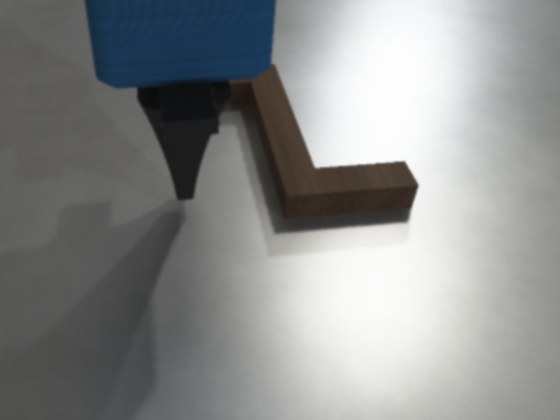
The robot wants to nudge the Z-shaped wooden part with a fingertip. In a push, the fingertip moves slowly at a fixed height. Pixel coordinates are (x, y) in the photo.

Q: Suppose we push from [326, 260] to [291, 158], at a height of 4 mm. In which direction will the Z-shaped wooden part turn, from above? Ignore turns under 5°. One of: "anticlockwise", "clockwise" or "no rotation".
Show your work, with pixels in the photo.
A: In the photo, it goes mostly up.
The center of mass is at [278, 131].
The push's line passes through the center of mass.
Pushing up, through the center of mass, slides it with almost no turn.
Answer: no rotation
